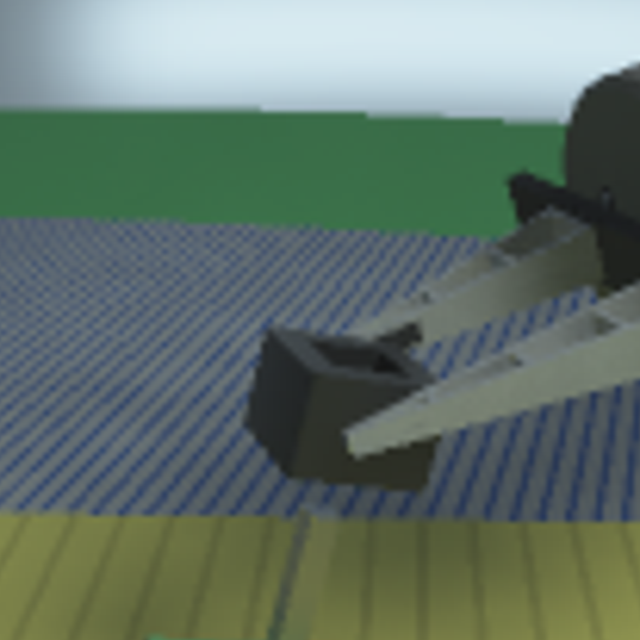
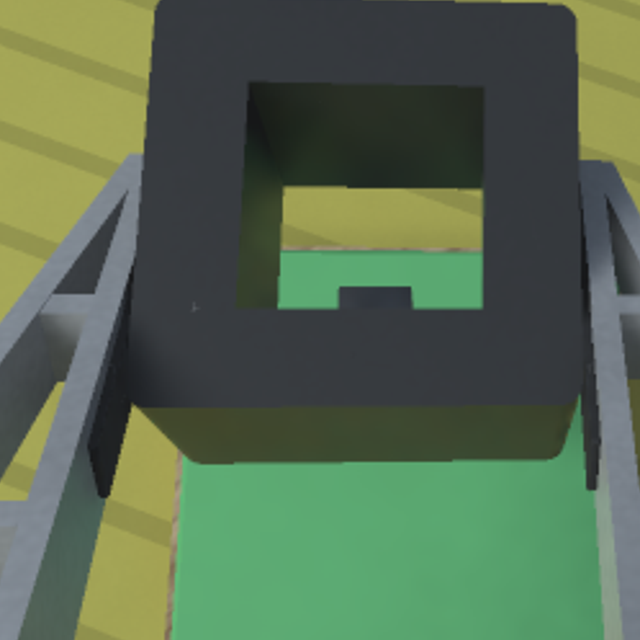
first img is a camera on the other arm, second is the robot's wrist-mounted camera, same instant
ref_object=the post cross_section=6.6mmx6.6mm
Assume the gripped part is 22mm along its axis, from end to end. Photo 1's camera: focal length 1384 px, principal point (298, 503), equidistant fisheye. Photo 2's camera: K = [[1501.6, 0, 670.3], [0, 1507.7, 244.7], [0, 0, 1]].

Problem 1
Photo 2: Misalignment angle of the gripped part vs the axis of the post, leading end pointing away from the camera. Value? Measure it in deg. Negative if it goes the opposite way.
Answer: 0

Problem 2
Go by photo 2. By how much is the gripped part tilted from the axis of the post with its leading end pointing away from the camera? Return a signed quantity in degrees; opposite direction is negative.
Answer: 0

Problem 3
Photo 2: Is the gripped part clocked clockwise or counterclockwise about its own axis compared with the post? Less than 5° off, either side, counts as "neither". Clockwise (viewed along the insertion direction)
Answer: neither
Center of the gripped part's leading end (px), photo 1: (331, 457)
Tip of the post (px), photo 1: (321, 511)
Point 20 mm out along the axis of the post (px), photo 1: (345, 422)
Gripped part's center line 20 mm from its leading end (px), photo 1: (355, 365)
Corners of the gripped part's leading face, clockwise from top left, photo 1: (240, 422), (370, 438), (427, 494), (286, 479)
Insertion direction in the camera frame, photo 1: [-0.24, 0.91, 0.34]
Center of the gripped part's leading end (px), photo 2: (381, 282)
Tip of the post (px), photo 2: (374, 321)
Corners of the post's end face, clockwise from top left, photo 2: (338, 286), (411, 286), (409, 356), (336, 356)
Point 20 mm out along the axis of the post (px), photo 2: (359, 255)
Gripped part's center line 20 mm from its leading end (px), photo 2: (365, 201)
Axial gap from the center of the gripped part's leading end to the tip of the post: 11.6 mm
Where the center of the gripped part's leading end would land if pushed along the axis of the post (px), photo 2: (388, 318)
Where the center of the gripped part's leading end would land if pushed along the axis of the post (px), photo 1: (317, 509)

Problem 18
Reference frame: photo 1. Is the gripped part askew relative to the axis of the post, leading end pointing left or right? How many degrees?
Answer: 0°

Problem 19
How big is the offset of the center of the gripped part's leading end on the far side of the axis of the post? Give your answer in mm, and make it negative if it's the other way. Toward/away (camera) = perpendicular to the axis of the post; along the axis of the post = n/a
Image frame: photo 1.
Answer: +1.0

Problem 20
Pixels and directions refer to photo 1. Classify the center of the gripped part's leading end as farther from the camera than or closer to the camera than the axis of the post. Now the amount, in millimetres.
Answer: Farther, 1.0 mm

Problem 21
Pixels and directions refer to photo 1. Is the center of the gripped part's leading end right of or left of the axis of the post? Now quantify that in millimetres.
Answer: Left, 0.8 mm

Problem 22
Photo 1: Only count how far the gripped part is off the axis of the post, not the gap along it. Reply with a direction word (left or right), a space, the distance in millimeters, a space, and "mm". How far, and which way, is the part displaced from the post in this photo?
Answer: left 0.8 mm
